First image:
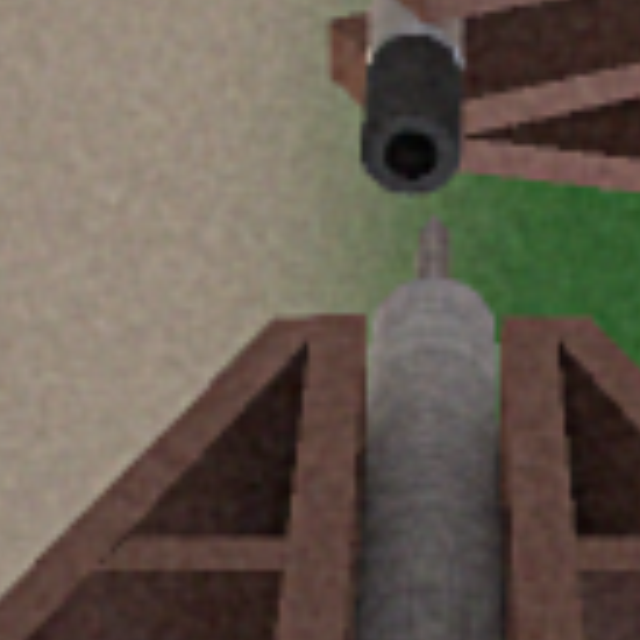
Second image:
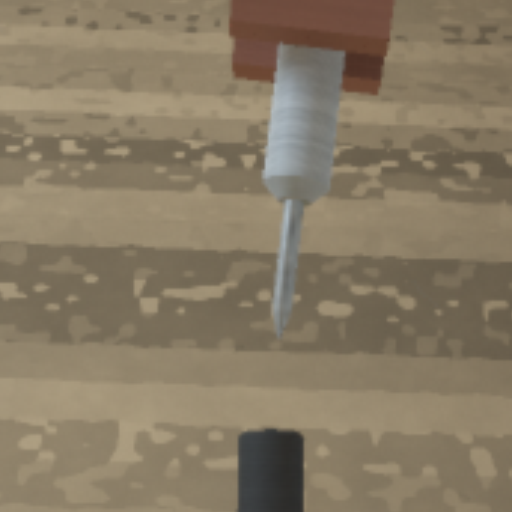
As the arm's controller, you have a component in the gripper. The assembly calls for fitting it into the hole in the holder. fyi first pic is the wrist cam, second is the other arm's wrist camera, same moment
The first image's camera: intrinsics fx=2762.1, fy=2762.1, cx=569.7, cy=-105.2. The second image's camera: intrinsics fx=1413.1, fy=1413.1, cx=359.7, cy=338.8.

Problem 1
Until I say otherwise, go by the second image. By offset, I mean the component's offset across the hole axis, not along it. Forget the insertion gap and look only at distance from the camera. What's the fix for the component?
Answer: Move it away from the camera.
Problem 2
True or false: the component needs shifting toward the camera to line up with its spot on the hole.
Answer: False
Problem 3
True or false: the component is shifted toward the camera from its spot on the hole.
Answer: True
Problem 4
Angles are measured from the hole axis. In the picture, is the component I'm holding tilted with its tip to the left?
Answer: Yes
